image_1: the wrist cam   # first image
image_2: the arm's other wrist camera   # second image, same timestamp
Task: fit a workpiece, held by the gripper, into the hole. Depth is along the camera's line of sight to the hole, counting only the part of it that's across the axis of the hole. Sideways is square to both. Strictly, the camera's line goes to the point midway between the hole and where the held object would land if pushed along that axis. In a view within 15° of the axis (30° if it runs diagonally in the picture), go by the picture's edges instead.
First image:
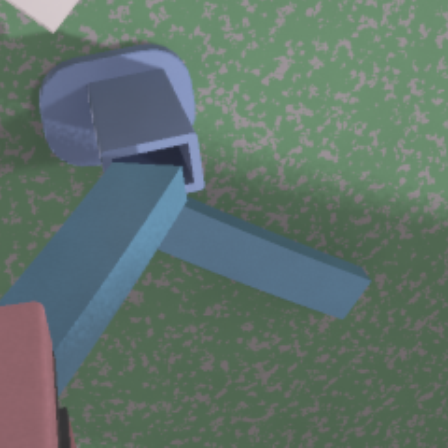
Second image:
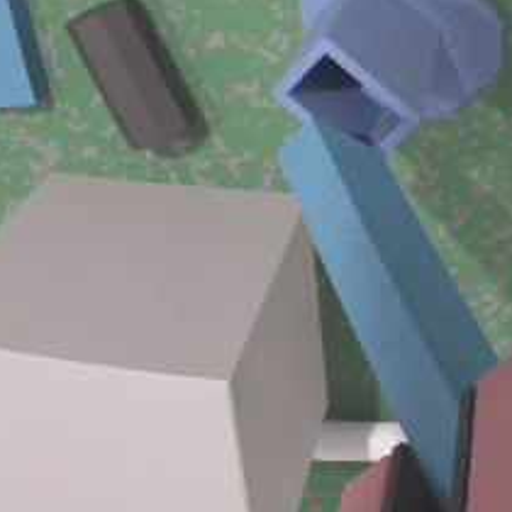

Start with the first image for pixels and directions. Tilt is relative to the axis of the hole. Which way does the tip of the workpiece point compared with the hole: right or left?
Right

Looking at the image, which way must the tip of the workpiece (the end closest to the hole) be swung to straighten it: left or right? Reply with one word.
left

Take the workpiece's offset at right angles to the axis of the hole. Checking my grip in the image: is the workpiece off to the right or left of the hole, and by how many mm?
Left, 1.4 mm

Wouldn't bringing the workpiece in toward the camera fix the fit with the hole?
No
